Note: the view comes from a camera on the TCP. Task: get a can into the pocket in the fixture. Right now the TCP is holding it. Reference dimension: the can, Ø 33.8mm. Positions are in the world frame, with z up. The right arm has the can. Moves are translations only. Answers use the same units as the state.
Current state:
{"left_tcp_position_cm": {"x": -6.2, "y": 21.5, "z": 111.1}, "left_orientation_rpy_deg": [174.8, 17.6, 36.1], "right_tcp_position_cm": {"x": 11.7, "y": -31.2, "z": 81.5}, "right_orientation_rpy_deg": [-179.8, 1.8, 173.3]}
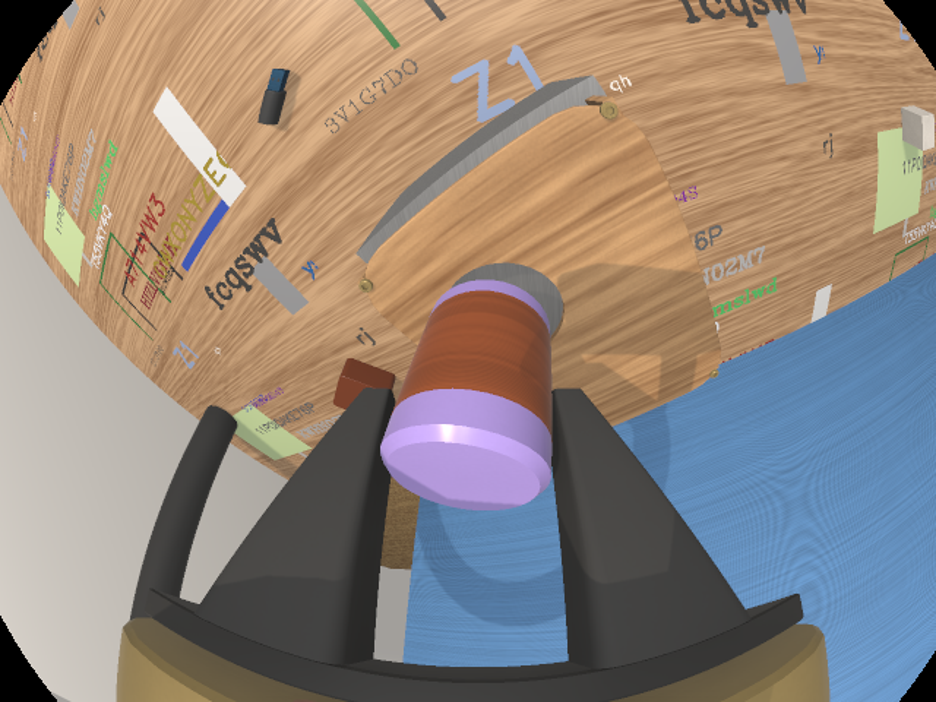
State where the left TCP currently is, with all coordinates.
{"x": -6.2, "y": 21.5, "z": 111.1}
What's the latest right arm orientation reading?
[-179.8, 1.8, 173.3]
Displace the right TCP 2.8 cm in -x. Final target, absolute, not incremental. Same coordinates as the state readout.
{"x": 8.9, "y": -31.2, "z": 81.5}
